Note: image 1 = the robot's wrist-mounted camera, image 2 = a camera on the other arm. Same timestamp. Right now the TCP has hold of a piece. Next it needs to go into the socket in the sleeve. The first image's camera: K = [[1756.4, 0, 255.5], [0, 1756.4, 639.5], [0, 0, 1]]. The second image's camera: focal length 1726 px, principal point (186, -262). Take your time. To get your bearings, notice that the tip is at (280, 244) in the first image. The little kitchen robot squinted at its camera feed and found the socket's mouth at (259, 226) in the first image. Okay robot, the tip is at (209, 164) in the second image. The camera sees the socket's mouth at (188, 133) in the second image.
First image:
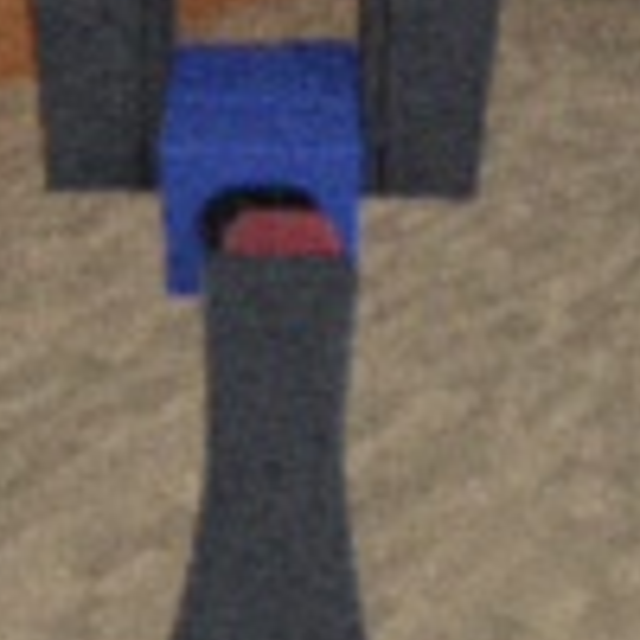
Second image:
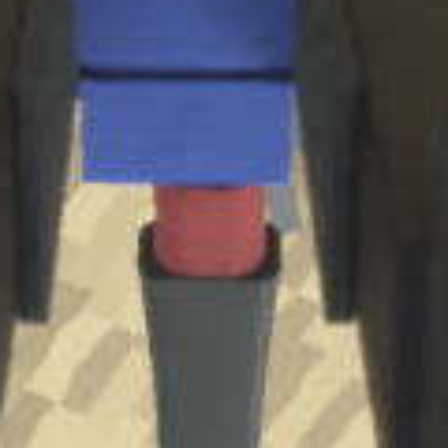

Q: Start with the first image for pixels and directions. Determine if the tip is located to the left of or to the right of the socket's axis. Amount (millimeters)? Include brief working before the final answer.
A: Tip at (280, 244), socket at (259, 226)
Gap along the axis ≈ 2.8 mm
Pushed straight in, it lands at (281, 227)
Its miss has a component of 21.8 px right
Scale that way ≈ 14.59 px/mm
Offset = 21.8 / 14.59 = 1.5 mm
=> 1.5 mm right
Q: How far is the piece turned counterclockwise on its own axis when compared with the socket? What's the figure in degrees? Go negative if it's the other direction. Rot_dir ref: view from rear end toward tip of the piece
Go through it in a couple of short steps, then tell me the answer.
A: Across its tip, its midline runs from (223, 244) to (338, 244)
Matched to the socket, that would run from (223, 244) to (338, 244)
So it's rolled about 0°
=> 0
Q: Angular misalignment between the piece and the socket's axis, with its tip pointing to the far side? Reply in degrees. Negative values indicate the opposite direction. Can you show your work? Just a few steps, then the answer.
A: If it were straight, the piece would be seen about 24° from end-on
It's seen about 24° from end-on
Its rear end leans 24 - 24 = 0°
=> 0
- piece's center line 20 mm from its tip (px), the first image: (277, 387)
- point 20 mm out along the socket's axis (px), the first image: (252, 363)
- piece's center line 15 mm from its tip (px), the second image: (209, 324)
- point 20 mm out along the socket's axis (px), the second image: (189, 347)
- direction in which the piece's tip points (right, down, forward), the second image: [0.00, -0.89, -0.46]
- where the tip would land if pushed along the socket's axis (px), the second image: (209, 133)
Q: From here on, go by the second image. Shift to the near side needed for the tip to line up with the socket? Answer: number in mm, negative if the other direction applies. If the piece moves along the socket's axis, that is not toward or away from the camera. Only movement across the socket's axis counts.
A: 0.1
